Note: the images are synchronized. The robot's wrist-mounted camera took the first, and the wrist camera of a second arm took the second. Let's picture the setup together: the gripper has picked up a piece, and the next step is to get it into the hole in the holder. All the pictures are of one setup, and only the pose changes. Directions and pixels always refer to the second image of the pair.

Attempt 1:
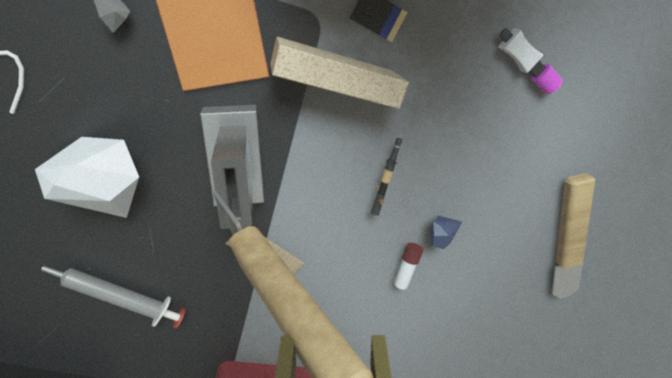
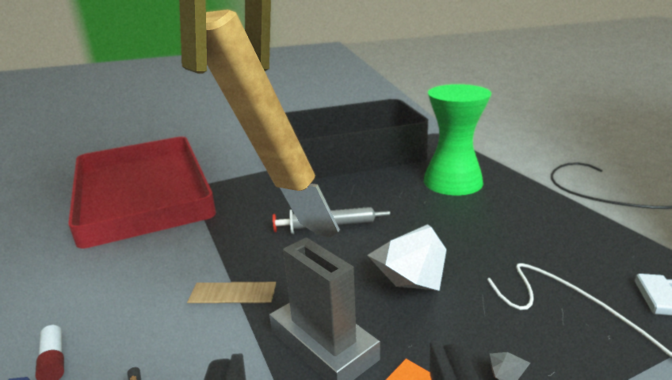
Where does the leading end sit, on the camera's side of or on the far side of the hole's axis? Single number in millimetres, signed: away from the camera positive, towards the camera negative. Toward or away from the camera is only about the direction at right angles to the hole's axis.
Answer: 3.6
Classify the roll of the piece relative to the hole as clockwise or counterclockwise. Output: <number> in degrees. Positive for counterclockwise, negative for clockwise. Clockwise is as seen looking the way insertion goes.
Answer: 14.4
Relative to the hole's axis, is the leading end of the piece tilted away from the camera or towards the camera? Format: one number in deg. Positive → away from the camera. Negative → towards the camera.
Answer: 12.6
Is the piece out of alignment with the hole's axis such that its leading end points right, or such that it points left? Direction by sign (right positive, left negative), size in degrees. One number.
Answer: 17.4
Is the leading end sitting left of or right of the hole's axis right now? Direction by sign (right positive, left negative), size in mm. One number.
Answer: 4.8

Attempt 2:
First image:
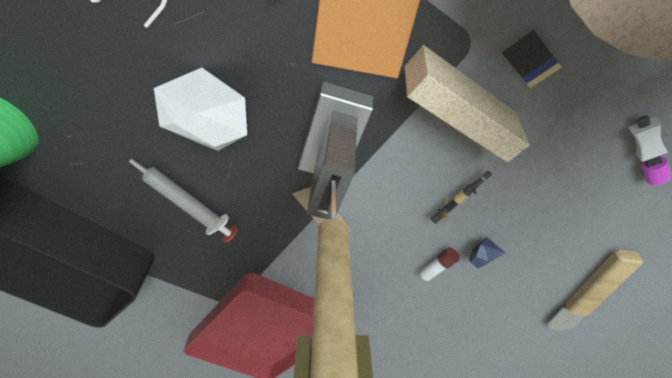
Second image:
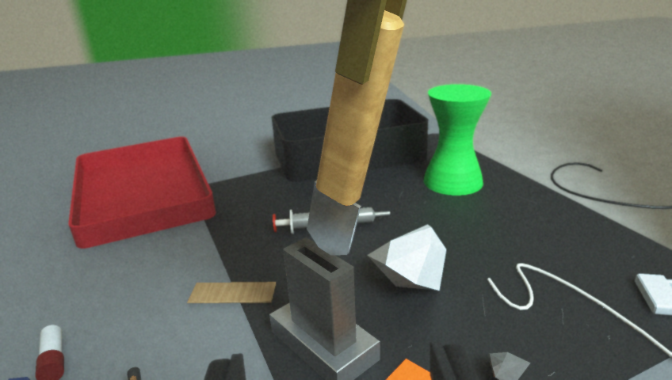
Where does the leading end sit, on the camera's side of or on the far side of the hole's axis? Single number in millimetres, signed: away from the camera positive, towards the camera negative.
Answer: -7.0
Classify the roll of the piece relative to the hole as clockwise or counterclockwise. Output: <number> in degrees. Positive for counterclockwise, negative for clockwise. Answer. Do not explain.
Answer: 14.3
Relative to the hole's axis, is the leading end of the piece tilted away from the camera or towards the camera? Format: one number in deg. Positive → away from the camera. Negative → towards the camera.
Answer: 14.2
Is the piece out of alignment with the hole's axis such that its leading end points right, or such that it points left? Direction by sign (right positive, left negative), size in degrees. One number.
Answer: -10.8
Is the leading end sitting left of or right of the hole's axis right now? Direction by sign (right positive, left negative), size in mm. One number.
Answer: 4.7

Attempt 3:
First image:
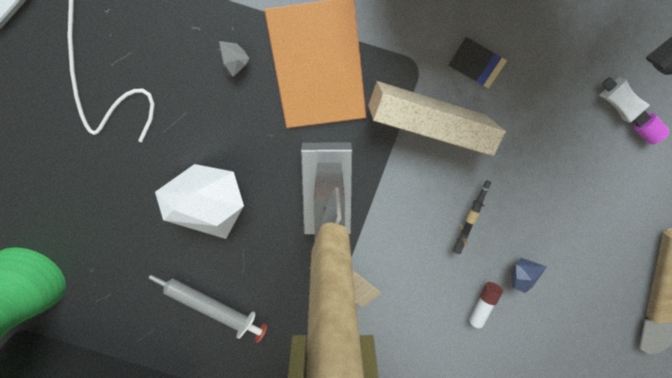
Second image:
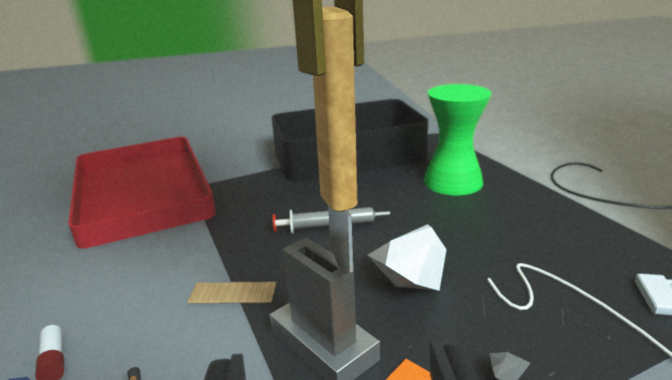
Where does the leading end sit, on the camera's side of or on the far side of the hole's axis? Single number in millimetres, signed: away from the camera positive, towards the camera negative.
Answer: -15.9
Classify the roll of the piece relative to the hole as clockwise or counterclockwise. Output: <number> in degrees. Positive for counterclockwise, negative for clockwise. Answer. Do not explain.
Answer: -19.2
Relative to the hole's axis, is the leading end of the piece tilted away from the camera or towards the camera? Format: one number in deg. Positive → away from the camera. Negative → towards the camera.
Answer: 1.3
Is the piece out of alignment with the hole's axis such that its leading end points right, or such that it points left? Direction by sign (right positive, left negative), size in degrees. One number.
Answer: -0.3
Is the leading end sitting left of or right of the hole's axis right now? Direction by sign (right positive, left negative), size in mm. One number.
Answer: 12.9

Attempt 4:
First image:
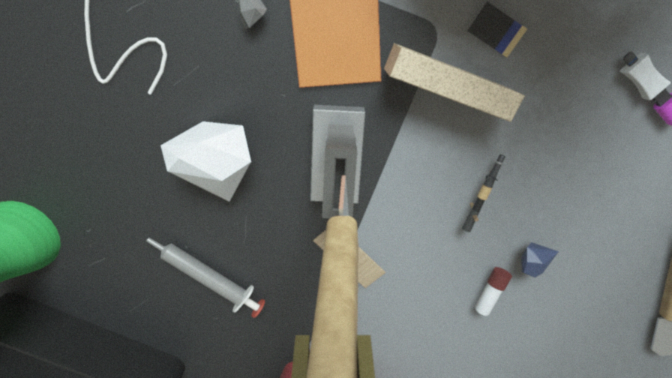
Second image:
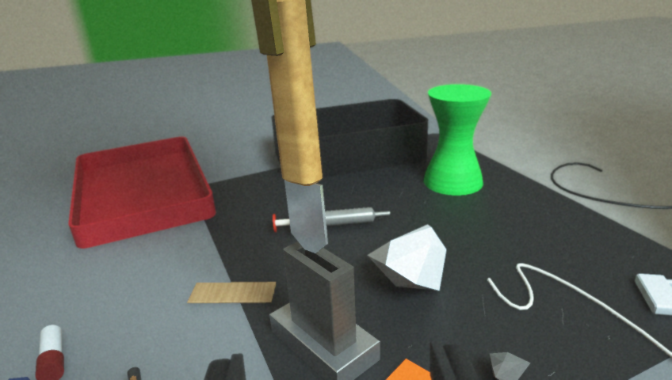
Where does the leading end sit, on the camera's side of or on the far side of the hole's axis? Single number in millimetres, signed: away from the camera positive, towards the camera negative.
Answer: -1.8
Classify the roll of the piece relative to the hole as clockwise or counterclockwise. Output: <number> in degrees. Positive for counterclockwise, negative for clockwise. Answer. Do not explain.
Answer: 7.4
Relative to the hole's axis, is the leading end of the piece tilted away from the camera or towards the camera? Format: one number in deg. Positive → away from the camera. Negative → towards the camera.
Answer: -5.9
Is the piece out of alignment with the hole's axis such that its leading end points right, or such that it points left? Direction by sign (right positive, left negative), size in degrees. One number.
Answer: 1.4
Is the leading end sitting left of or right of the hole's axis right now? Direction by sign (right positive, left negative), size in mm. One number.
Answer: -3.4

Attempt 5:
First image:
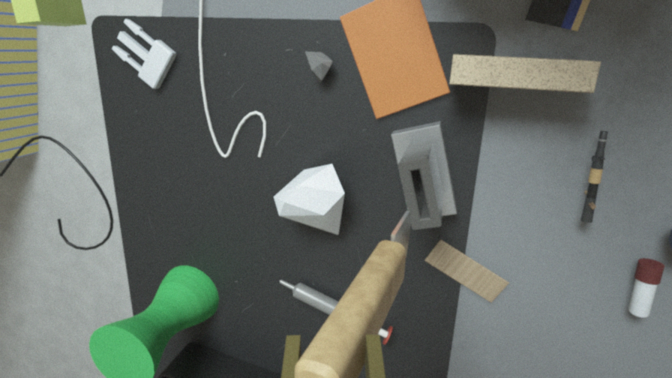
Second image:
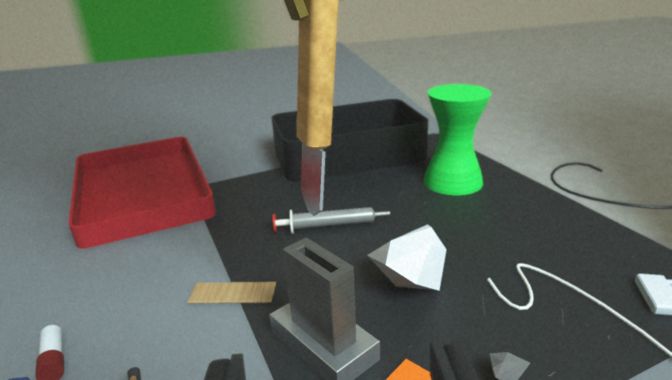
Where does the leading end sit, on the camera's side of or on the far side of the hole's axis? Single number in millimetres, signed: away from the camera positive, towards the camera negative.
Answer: 12.8
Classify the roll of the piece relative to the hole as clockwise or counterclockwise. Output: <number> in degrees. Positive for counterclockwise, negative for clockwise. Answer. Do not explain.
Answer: -15.7
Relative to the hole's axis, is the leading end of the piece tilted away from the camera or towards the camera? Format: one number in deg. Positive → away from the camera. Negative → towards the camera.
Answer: -1.2
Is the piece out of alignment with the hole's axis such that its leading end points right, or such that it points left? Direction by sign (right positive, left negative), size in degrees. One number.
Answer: -5.9
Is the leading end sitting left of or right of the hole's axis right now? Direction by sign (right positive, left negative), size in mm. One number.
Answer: -1.5

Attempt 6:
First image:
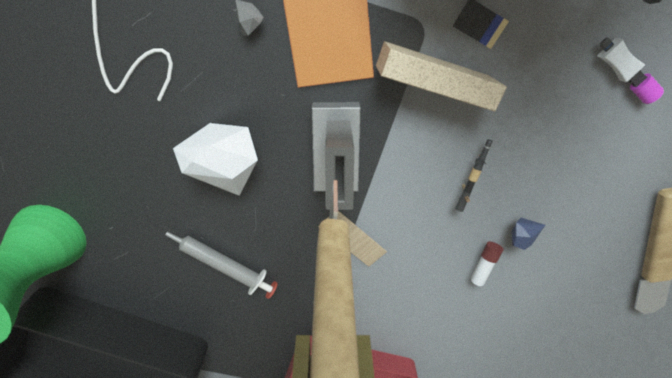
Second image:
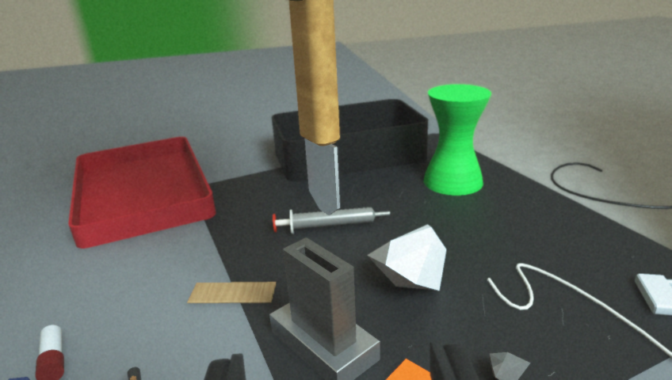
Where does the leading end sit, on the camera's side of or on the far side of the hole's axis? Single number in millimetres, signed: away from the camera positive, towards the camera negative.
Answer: -0.6
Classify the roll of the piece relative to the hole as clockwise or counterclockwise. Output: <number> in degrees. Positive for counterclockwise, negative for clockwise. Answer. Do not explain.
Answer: -6.2
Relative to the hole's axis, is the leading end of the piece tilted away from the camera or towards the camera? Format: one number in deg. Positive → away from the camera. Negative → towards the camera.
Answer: 0.0
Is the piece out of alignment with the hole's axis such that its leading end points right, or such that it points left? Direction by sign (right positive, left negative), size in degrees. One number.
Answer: 0.0
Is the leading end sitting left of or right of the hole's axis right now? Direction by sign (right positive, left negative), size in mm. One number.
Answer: 5.9
